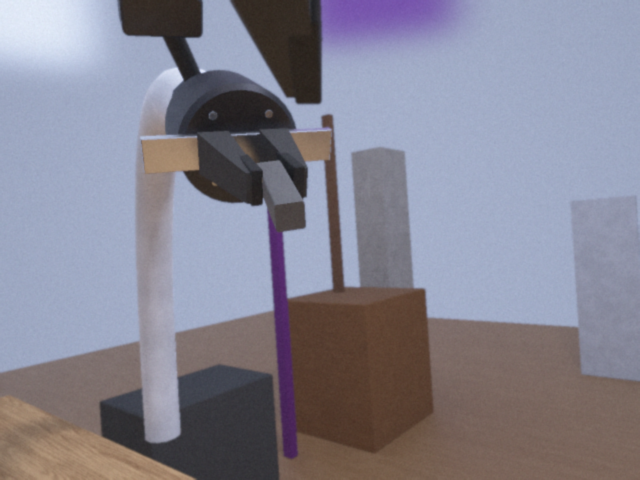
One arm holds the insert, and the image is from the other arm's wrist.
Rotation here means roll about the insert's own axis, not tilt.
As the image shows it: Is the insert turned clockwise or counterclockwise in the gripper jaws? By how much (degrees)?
counterclockwise, 6°
